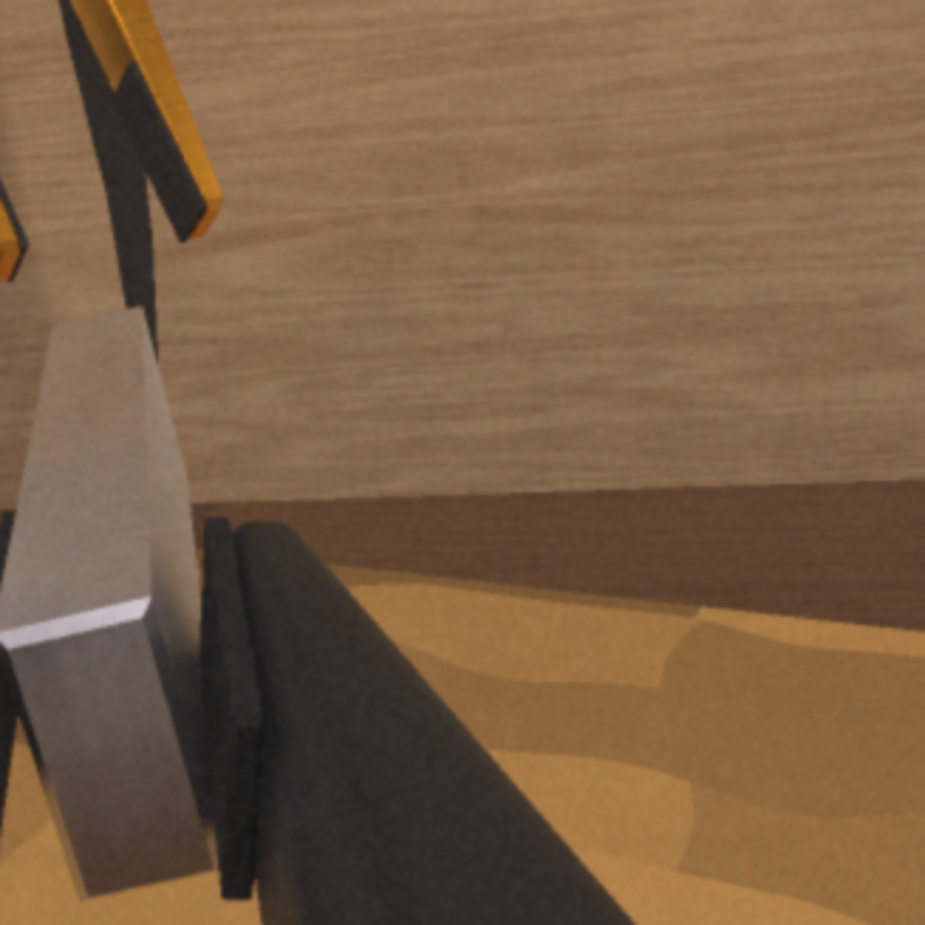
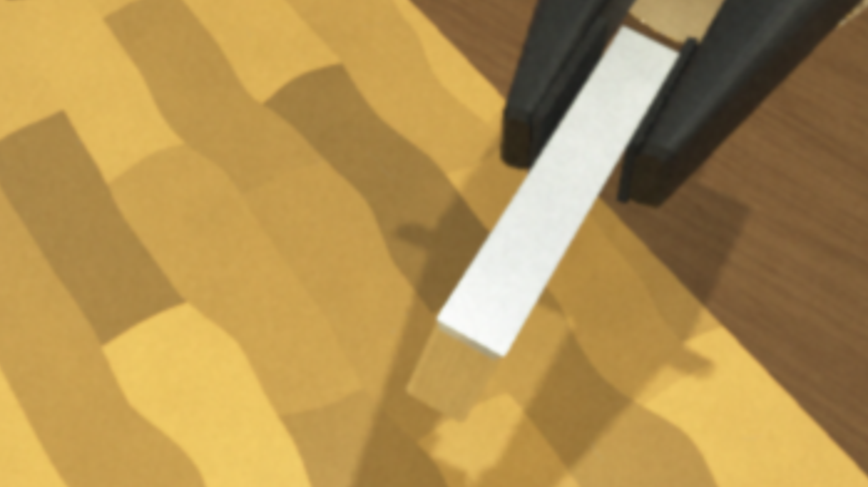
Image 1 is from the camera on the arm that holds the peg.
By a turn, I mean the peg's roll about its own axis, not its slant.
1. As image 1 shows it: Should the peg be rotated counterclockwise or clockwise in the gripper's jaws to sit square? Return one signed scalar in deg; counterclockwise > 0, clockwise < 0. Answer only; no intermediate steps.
-16
